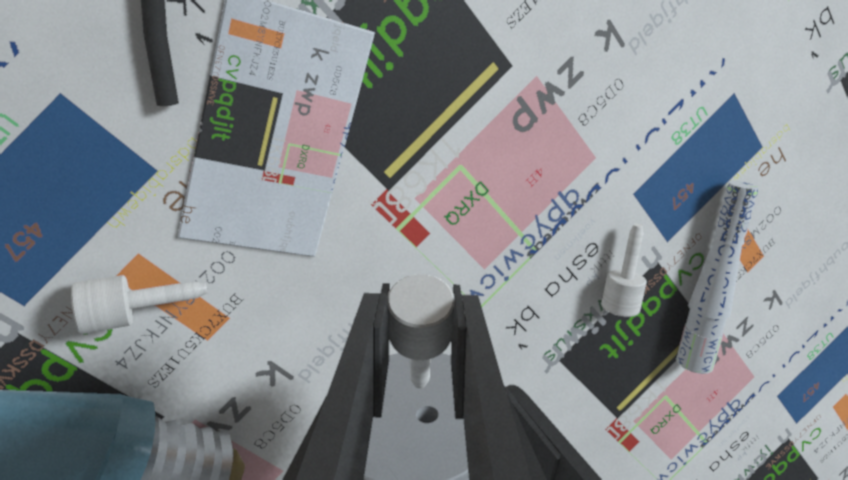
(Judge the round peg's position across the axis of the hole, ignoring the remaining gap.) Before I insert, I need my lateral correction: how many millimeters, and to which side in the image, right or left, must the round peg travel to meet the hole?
1.4 mm, right
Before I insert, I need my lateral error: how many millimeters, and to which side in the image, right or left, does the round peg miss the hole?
1.4 mm, left
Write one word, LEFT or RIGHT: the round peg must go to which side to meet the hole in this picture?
RIGHT
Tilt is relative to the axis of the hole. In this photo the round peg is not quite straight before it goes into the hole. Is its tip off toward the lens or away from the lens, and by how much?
Away from the lens, 14°
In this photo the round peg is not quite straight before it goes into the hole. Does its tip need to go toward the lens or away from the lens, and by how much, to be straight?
Toward the lens, 14°
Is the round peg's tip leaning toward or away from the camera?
It's leaning away from the camera.
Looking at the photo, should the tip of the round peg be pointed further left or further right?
It should be pointed further right.
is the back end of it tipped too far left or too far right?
right
